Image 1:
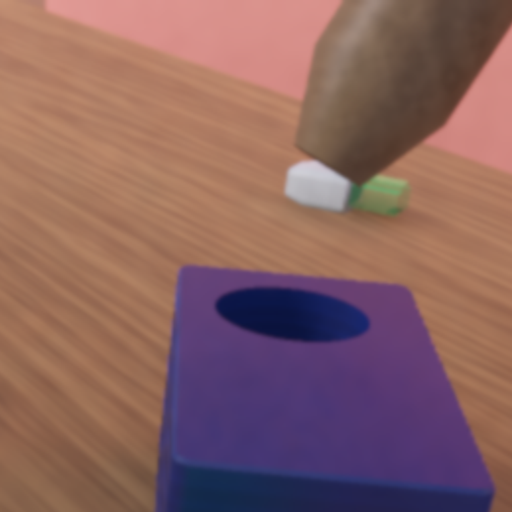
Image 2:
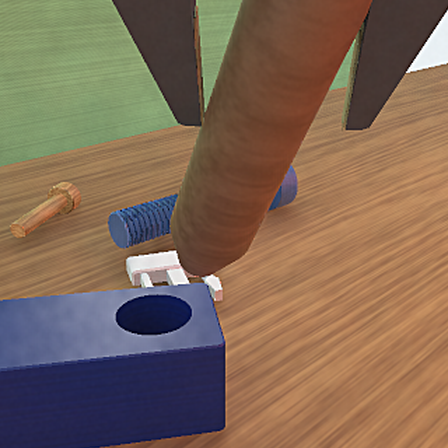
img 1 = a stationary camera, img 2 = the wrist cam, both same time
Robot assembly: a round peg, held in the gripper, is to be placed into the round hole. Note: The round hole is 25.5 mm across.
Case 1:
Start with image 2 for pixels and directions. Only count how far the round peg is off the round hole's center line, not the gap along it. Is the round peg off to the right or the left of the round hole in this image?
The right
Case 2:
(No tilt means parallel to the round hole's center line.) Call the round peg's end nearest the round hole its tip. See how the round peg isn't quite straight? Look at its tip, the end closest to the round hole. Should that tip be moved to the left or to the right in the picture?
Right
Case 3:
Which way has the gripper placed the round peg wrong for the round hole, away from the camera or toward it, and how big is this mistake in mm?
Toward the camera, 2.4 mm.
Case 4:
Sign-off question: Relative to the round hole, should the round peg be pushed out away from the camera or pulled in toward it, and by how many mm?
Out away from the camera, 2.4 mm
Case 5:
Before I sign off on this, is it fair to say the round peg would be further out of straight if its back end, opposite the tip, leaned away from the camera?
No
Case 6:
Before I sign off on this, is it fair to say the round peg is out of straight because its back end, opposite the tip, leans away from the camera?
No
